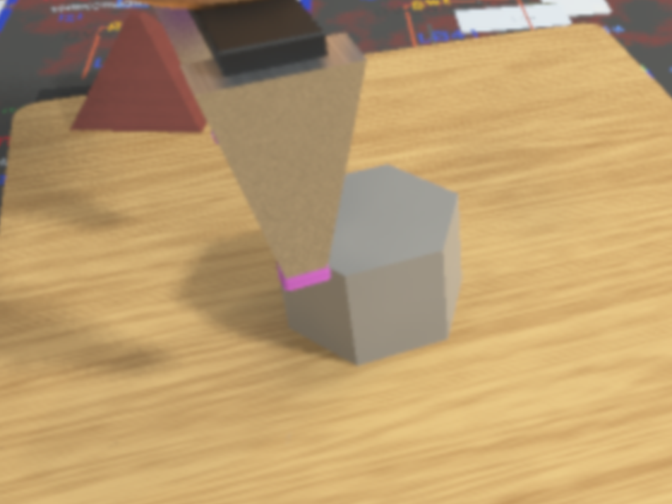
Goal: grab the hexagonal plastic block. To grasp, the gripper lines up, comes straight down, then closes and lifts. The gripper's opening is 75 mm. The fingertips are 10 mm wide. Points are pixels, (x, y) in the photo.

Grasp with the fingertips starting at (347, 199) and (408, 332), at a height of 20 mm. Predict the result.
It's held firmly, and lifts cleanly.
